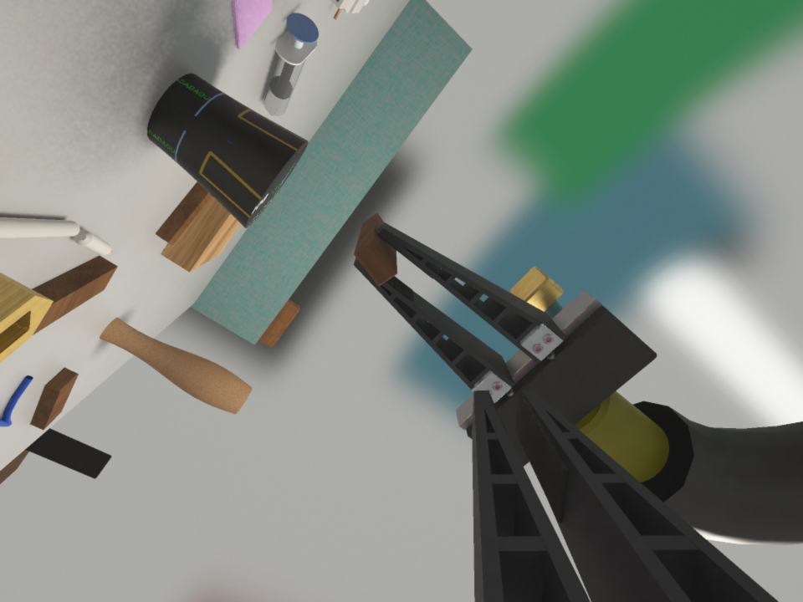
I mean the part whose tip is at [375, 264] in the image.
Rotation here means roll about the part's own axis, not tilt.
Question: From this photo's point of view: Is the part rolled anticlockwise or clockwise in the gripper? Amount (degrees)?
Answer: clockwise, 16 deg
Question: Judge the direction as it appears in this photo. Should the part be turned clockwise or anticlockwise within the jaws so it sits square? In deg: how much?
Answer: anticlockwise, 16 deg
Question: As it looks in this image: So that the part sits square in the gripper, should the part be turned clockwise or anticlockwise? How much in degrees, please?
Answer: anticlockwise, 16 deg
